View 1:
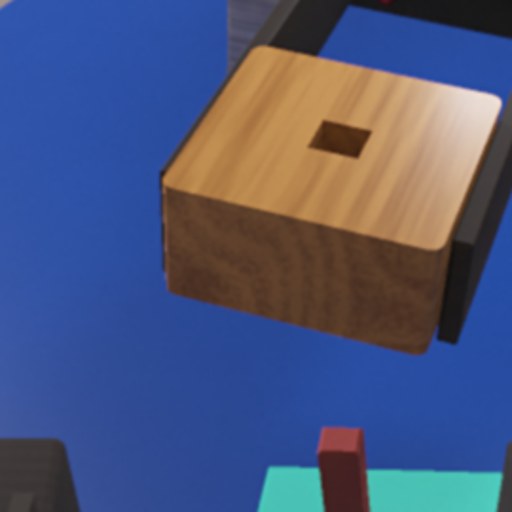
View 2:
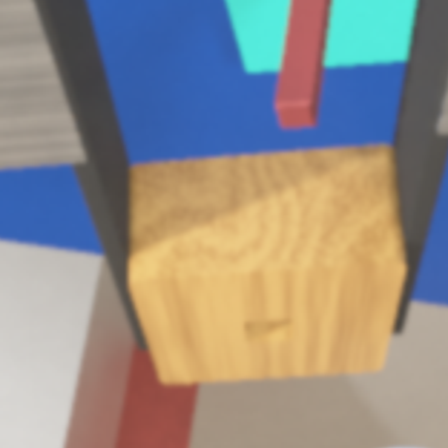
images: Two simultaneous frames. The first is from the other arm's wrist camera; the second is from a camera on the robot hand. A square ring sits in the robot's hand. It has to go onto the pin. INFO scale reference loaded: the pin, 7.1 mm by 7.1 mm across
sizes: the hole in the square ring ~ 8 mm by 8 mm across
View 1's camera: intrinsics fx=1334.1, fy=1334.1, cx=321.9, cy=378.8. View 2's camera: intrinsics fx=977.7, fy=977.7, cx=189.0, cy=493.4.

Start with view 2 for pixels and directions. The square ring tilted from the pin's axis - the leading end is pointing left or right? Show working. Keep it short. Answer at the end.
Leading end at (263, 224)
20 mm back along its center line: (268, 329)
If it were straight, that would be at (248, 326)
The difference has a component of 20.3 px right
At about 5.95 px/mm, that's 20.3 / 5.95 = 3.4 mm
Its back end leans asin(3.4 / 20) = 10° that way, so its leading end points left
Answer: Left
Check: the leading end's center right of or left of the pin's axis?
Left
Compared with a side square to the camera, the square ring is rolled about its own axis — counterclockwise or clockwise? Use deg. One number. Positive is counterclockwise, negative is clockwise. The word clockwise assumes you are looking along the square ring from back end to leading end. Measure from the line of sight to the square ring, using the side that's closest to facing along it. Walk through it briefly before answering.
Across its leading end, its midline runs from (145, 233) to (383, 215)
Square to the camera, that would run from (145, 233) to (383, 215)
So it's rolled about 0°
Answer: 0
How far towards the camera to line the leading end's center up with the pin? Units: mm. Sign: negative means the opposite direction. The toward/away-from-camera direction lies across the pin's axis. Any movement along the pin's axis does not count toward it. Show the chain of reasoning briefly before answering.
View 2: leading end at (263, 224), pin at (295, 117)
View 1: leading end at (332, 244), pin at (340, 439)
Let g be the gap along the axis, d the offset away from view 2's camera, and s the offset to the right in view 2
s ≈ -3.1 mm
In view 2 it looks 17.9 mm out along the axis: 0.77 g + 0.64 d + 0.01 s = 17.9
In view 1 it looks 31.2 mm out along the axis: 0.76 g - 0.58 d - 0.29 s = 31.2
Solving: g = 31.9 mm, d = -10.4 mm
Answer: -10.4
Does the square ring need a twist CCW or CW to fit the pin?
It needs a 10° twist CCW.
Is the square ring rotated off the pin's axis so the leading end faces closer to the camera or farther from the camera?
Closer
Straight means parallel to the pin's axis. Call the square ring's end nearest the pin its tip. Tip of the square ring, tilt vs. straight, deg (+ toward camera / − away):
3°
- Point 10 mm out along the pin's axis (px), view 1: (335, 393)
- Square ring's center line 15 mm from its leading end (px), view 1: (338, 168)
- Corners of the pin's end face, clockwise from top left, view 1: (325, 427), (359, 428), (355, 451), (320, 450)
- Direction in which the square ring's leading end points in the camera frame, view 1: [-0.06, 0.71, 0.70]
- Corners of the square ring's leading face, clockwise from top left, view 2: (126, 163), (396, 141), (373, 273), (160, 288)
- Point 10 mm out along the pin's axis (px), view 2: (289, 159)
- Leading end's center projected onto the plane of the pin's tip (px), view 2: (284, 76)
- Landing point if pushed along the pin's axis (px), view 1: (346, 398)
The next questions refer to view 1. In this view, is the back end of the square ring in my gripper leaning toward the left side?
No
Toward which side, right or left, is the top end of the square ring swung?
right
